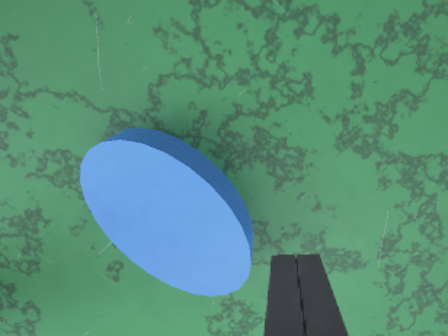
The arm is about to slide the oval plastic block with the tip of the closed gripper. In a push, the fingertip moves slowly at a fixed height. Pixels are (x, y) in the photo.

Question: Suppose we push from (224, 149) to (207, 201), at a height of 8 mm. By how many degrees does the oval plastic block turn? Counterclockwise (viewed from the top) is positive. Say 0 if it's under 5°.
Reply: -23
